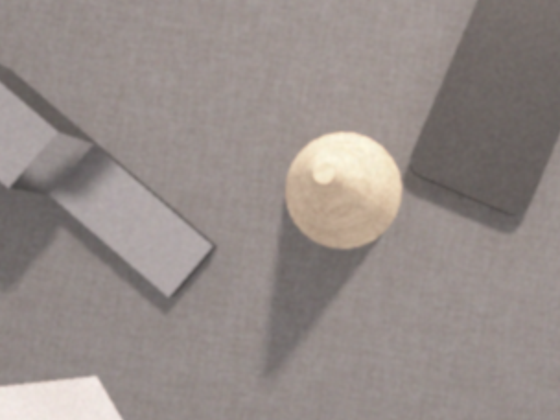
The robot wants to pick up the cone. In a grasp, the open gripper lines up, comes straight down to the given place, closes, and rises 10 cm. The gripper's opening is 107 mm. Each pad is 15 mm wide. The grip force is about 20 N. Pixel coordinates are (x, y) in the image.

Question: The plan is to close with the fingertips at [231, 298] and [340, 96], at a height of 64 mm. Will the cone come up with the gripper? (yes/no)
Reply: no
